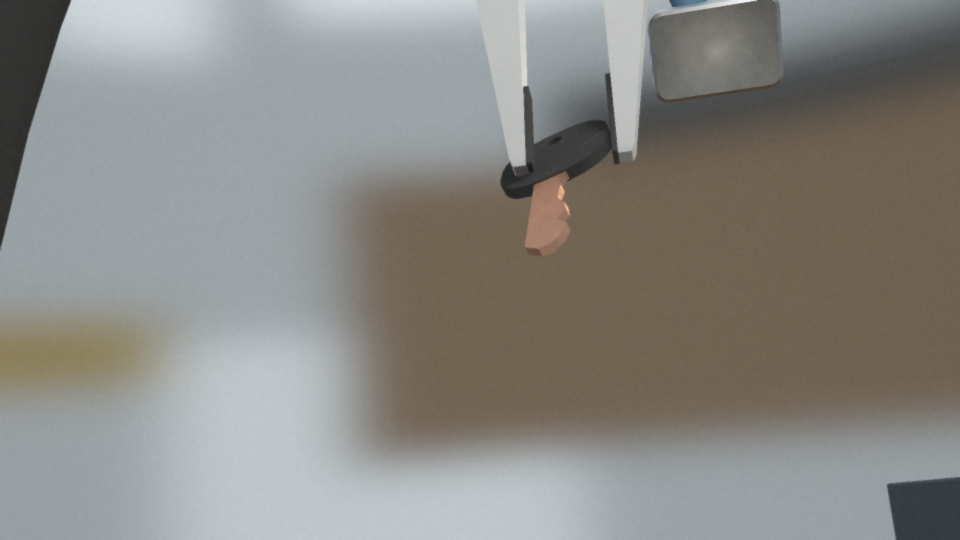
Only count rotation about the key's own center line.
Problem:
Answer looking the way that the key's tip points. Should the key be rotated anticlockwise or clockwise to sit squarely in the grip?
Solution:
anticlockwise
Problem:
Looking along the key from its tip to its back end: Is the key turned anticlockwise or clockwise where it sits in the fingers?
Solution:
anticlockwise
